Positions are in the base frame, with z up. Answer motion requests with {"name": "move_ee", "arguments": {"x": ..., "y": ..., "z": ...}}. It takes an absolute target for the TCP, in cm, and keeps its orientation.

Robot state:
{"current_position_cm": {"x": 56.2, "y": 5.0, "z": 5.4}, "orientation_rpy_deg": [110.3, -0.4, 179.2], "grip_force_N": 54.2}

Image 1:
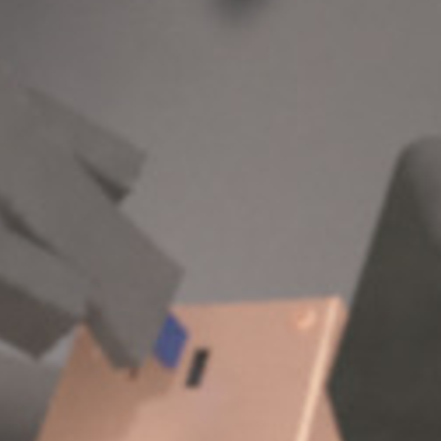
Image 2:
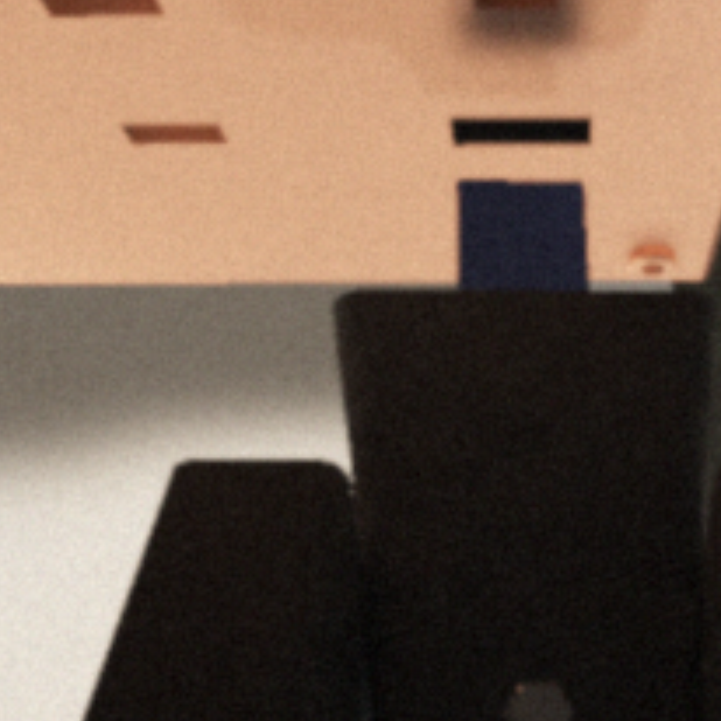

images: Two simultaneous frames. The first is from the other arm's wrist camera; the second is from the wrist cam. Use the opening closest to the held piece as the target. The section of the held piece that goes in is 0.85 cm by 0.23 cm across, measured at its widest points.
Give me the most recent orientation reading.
[110.3, -0.4, 179.2]
